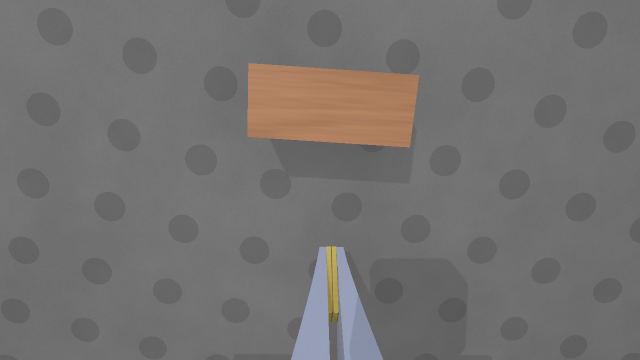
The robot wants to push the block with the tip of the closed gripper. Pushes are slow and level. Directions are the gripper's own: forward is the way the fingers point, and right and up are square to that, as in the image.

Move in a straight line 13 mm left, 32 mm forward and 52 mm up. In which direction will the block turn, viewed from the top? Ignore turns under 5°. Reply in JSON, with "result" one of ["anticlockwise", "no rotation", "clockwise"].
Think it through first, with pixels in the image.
The push goes from (330, 251) to (301, 104).
In the image, it goes mostly up.
The center of mass is at (329, 105).
The push's line passes left of the center of mass.
Pushing up, left of the center of mass, turns it clockwise.
Answer: {"result": "clockwise"}

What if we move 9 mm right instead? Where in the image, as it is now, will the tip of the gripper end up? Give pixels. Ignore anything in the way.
(351, 252)

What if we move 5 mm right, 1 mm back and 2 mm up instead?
(342, 251)

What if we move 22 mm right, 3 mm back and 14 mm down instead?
(377, 274)
